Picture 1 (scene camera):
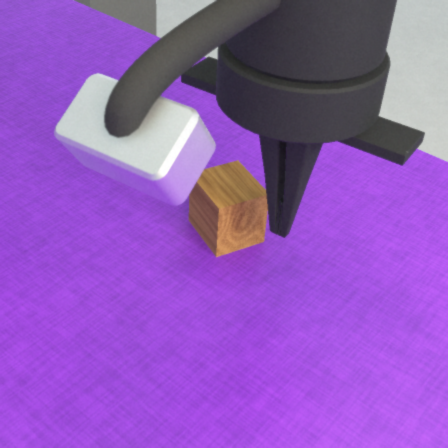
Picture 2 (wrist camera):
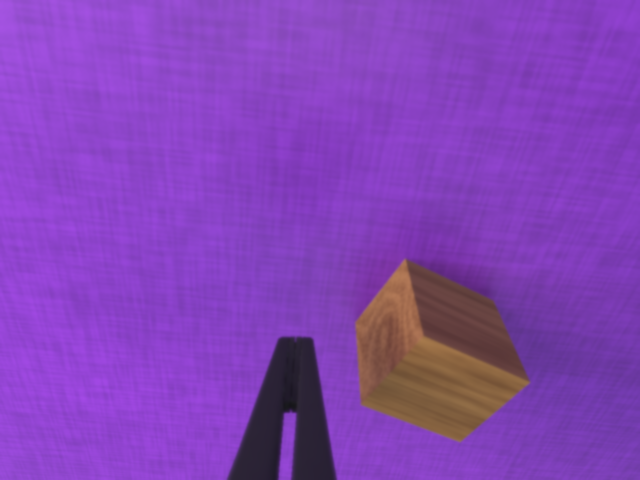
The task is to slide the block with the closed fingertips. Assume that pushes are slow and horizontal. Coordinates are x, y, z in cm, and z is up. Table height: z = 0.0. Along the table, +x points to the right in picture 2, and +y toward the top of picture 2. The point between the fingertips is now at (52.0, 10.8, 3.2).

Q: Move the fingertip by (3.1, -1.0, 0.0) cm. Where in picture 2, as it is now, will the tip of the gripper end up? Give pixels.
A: (400, 366)

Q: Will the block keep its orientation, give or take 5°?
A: Yes.

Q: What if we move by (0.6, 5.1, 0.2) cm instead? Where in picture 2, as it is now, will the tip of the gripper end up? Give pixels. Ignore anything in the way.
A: (314, 188)

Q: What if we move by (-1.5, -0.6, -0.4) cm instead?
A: (247, 346)
